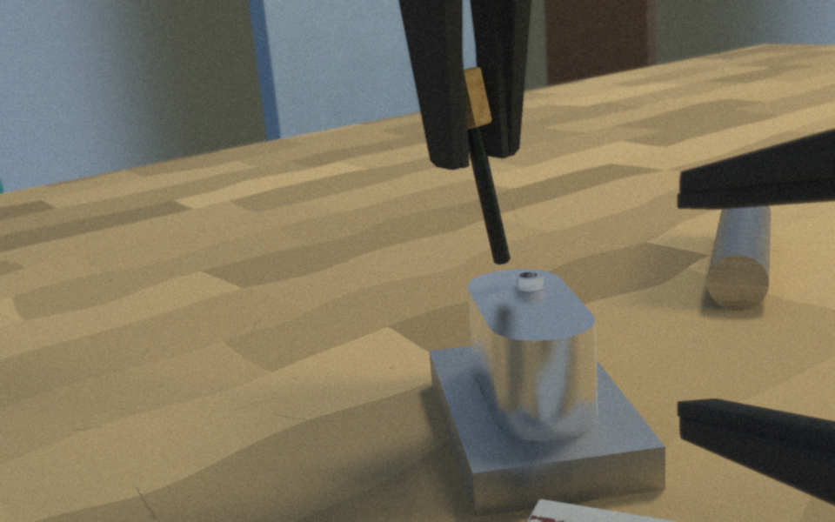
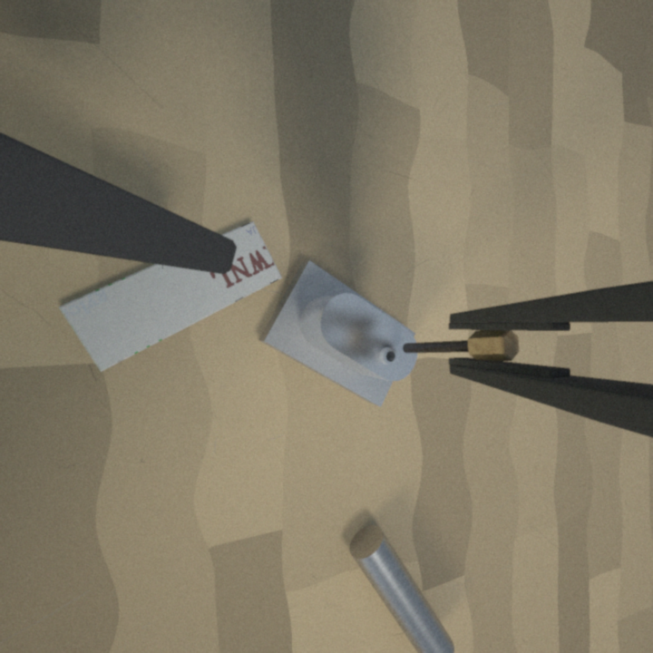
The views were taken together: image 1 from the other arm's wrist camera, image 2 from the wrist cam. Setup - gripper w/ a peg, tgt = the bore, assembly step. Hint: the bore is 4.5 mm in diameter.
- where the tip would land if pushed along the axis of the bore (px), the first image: (503, 274)
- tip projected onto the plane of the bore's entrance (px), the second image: (401, 347)
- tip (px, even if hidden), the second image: (405, 348)
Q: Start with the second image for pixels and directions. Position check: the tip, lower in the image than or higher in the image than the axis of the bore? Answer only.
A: higher
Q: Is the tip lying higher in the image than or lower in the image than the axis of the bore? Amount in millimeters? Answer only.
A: 4.1 mm higher
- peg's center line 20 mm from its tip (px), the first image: (485, 184)
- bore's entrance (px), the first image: (528, 275)
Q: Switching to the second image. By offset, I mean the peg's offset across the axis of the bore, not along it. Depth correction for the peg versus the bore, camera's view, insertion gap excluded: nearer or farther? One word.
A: nearer
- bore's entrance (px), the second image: (390, 356)
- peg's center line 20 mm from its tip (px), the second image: (442, 346)
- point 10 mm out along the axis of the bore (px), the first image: (526, 236)
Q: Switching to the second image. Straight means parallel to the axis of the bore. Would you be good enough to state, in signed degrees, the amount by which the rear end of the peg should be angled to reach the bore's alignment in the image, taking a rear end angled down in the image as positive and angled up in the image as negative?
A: +5°
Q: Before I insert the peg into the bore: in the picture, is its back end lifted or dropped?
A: Lifted
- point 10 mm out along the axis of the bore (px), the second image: (404, 358)
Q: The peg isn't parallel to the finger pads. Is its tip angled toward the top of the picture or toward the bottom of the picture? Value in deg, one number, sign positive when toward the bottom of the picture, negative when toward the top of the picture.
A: +4
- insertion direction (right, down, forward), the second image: [-0.42, 0.00, 0.91]
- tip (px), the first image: (502, 262)
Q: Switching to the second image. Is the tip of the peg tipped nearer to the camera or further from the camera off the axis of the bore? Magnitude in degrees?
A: 8° nearer
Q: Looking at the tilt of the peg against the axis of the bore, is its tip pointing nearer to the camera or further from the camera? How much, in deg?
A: 8° nearer
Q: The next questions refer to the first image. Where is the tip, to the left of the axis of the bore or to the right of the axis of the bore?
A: left
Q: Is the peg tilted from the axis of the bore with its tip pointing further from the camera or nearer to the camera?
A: nearer
